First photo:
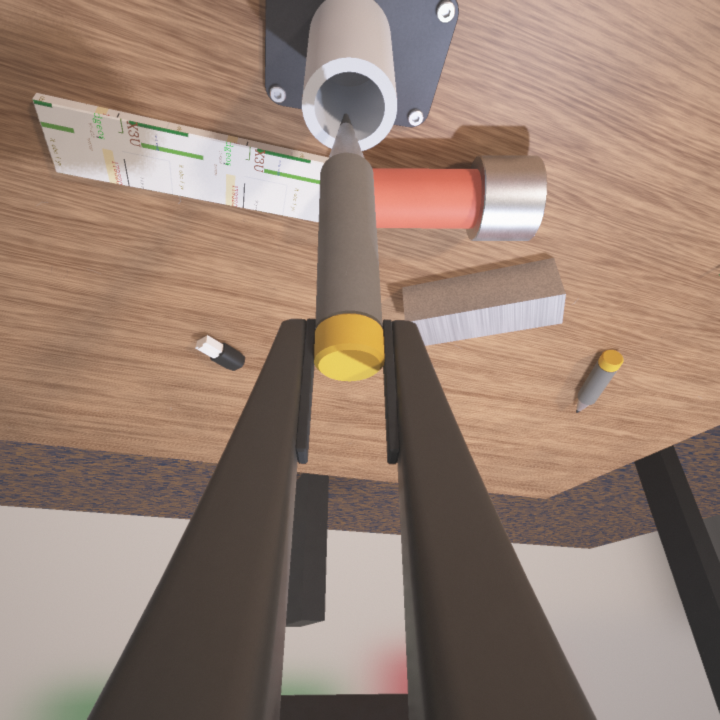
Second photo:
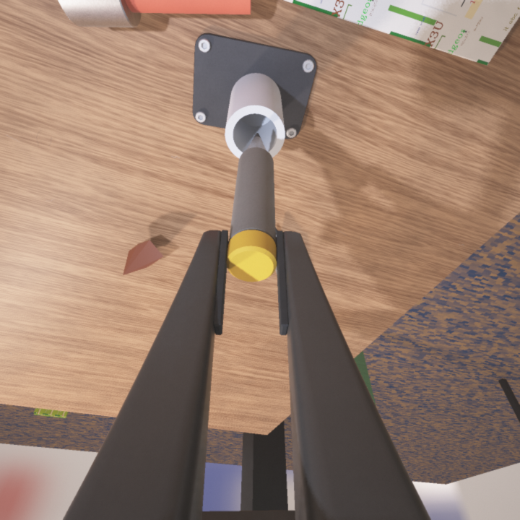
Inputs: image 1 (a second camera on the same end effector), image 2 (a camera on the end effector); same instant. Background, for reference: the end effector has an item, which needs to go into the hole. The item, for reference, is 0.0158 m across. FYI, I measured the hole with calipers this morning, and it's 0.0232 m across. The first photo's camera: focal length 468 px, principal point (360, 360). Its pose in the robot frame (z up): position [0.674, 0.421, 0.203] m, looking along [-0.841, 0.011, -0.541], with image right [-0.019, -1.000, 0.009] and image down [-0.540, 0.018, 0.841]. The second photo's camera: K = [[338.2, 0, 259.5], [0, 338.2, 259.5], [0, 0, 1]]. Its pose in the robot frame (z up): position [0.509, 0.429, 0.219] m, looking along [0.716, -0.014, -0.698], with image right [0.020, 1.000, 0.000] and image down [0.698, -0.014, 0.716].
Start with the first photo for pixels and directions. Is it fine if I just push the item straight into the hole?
Yes. It's lined up and straight, so slide it straight in.
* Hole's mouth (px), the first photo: (349, 108)
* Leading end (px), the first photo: (345, 115)
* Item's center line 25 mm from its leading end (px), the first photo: (346, 164)
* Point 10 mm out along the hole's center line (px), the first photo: (349, 126)
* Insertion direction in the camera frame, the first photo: [-0.01, -0.84, 0.54]
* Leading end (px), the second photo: (257, 134)
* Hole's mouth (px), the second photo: (255, 135)
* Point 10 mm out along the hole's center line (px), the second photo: (254, 145)
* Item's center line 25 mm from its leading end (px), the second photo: (256, 157)
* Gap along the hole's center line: 0.14 cm
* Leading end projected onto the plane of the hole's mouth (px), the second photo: (257, 133)
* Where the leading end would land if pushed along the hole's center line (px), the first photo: (345, 113)
